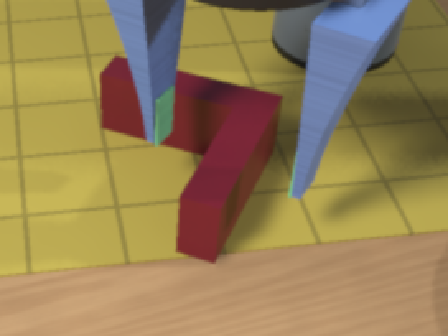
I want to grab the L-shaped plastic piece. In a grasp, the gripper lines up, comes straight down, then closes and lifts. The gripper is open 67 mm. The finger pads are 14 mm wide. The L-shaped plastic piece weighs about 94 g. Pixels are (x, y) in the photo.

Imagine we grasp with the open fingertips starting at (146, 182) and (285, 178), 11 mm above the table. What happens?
It's held firmly, and lifts cleanly.
